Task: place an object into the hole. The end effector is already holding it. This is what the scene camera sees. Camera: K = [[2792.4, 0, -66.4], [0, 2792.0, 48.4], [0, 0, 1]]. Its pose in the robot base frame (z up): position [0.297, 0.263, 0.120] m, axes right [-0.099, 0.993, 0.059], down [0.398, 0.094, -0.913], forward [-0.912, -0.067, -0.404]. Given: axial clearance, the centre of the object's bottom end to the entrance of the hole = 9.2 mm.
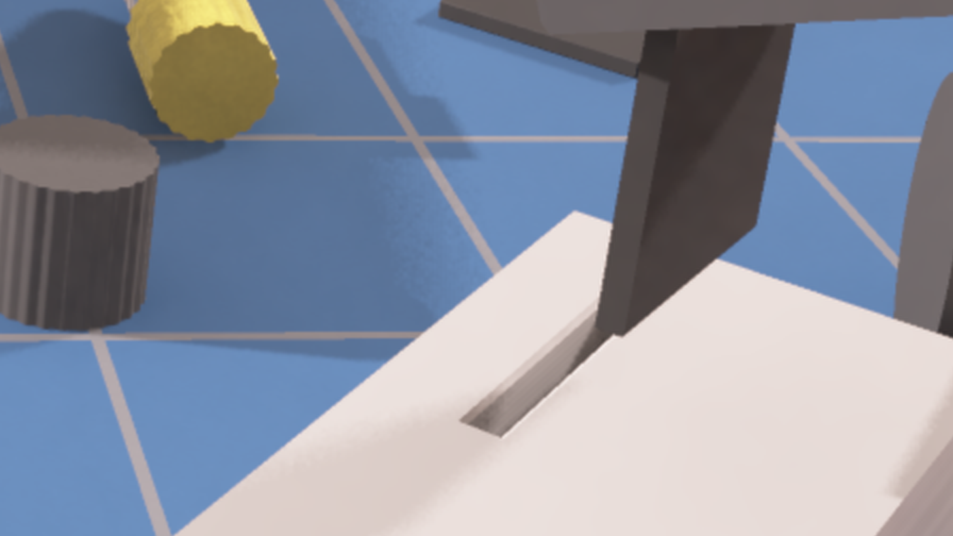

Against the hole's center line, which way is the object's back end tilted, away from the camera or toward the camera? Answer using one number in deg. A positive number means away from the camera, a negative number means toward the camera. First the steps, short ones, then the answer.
If it were straight, the object would be seen about 64° from end-on
It's seen about 66° from end-on
Its back end leans 66 - 64 = 2° away from the camera, so its leading end points toward the camera
Answer: 2
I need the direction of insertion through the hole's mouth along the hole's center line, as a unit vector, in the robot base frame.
[0.00, 0.00, -1.00]
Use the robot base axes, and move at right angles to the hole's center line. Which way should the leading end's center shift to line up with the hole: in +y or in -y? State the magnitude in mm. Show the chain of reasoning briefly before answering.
Move right ≈ -7.1 mm, along [0.20, 0.98, 0.00]
Move away from the camera ≈ 1.6 mm, along [-0.98, 0.20, 0.00]
y: -7.1 × 0.98 + 1.6 × 0.2 = -6.6 mm
Answer: -y, 6.6 mm
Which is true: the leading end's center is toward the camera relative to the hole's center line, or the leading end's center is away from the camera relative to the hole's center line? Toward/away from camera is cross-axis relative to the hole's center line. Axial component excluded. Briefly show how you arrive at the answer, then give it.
Leading end at (678, 277), hole at (558, 360)
Gap along the axis ≈ 9.2 mm
Pushed straight in, it lands at (656, 390)
Its miss has a component of 10.4 px toward the camera
Scale that way ≈ 6.71 px/mm
Offset = 10.4 / 6.71 = 1.5 mm
Answer: Toward
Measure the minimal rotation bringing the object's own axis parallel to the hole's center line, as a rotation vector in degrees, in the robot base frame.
[0, 2, 0]
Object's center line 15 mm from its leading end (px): (715, 78)
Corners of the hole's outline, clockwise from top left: (466, 420), (610, 292), (643, 304), (500, 434)
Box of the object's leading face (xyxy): [593, 220, 755, 339]
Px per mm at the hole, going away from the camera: 6.6
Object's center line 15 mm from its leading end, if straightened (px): (715, 81)
